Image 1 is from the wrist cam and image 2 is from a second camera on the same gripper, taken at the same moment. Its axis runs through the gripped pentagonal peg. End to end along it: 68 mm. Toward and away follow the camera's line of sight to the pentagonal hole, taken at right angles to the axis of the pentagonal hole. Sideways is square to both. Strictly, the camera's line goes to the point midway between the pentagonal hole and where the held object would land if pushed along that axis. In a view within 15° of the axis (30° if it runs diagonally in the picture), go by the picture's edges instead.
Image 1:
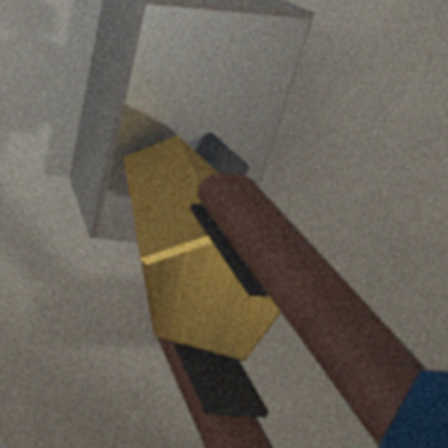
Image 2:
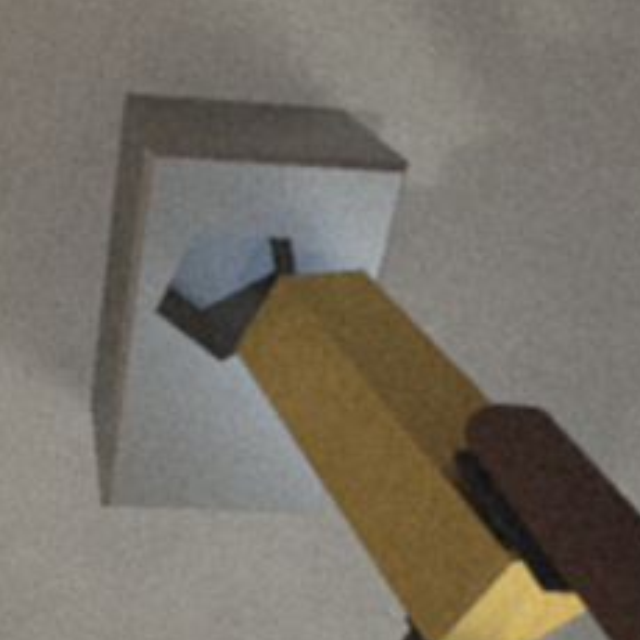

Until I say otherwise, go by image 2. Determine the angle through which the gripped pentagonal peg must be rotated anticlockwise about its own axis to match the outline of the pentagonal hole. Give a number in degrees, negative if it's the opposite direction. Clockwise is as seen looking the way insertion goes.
0

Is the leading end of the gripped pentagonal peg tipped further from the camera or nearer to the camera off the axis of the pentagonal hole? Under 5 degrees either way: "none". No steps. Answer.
nearer

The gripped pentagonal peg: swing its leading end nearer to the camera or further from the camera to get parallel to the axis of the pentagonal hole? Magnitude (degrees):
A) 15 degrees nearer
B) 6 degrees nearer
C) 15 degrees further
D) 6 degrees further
C

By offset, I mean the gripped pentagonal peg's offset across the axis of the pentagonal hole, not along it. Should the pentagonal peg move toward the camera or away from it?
toward

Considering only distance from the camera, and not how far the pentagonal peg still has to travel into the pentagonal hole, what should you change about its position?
Move it closer to the camera
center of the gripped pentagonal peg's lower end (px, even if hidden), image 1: [168, 179]
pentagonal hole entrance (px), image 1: [199, 175]
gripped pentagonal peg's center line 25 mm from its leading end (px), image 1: [180, 212]
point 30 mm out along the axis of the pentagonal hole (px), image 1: [239, 229]
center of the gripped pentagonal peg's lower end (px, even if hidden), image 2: [302, 319]
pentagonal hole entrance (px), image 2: [233, 294]
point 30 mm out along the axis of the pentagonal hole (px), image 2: [268, 370]
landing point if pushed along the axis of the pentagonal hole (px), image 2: [293, 303]
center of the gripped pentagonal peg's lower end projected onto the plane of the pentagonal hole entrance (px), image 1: [161, 168]

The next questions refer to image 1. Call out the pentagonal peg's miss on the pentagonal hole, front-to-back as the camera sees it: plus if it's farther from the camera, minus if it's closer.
-11 mm
